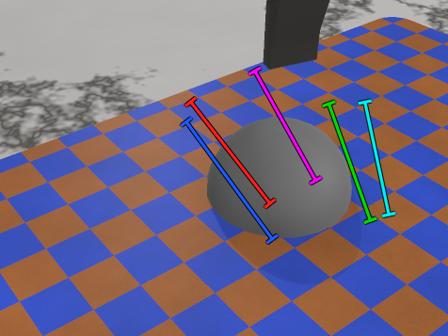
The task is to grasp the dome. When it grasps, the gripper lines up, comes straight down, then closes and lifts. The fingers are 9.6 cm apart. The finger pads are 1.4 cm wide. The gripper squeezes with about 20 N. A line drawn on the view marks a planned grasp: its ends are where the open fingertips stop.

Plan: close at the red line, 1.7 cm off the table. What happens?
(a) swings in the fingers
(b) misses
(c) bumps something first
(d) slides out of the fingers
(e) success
c
